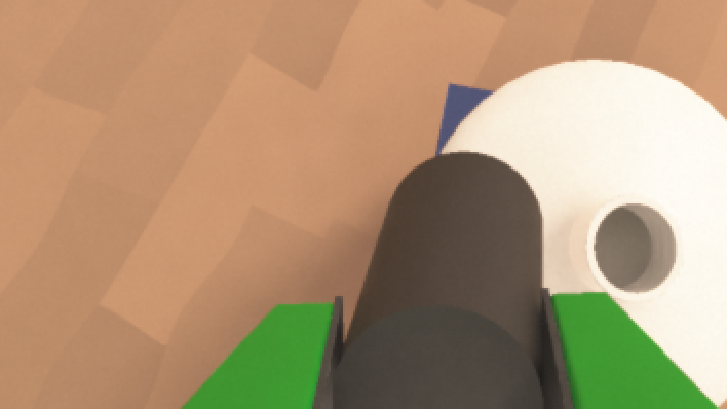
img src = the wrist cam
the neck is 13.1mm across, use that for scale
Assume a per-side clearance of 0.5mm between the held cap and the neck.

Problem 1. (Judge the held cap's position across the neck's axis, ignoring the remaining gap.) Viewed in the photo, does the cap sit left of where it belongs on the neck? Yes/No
Yes
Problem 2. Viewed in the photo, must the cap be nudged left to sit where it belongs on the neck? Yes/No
No
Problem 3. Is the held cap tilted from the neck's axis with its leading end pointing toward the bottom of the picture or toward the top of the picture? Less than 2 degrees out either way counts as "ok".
up
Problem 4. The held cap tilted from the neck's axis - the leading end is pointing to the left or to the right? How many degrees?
right, 4 degrees
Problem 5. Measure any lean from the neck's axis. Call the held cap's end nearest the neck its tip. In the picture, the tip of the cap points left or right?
right
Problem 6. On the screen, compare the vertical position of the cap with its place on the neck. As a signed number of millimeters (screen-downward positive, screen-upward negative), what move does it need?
+2.3 mm
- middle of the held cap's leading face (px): (464, 226)
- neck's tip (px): (635, 247)
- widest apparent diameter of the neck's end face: 110 px
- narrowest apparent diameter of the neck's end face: 100 px
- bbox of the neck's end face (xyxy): [584, 193, 685, 303]
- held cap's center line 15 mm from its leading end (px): (452, 300)
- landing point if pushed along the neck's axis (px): (461, 228)
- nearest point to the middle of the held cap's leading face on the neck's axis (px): (668, 249)
